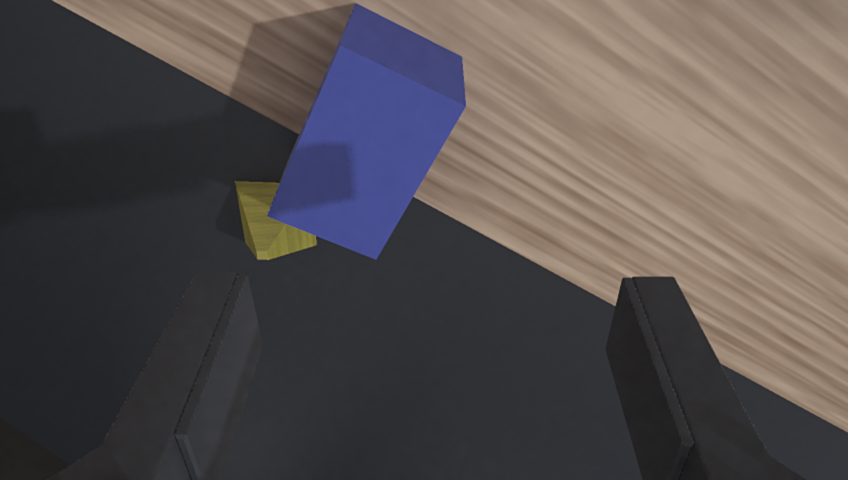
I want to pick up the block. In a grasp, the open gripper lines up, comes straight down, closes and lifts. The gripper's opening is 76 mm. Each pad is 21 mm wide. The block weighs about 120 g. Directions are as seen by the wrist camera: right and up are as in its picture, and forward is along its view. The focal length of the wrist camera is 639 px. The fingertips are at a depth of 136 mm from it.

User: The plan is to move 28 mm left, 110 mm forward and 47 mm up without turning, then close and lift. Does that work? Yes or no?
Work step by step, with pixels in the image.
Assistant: Open fingertips: (257, 156) and (454, 157)
Their height above the table: 15 mm
Way in: clear.
The fingers overlap it by 28 mm from their tips.
Width at the pads: 57 mm
Once gripped, the pads press on it about 5° from head-on.
Weight: about 120 g
Center of mass: (366, 135), 14 mm horizontally from the middle of where it's gripped
The pads can hold that.
Answer: Yes

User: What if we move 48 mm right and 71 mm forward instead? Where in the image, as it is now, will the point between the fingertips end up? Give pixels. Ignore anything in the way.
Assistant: (580, 287)

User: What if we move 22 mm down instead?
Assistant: (433, 415)

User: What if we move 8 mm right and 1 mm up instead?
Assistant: (470, 308)

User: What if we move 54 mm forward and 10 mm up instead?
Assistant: (430, 256)

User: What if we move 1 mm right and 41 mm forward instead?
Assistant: (433, 295)

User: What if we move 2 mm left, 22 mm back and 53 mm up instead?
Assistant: (426, 26)

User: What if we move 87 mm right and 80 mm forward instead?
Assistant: (687, 285)

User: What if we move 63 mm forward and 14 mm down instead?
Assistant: (430, 334)
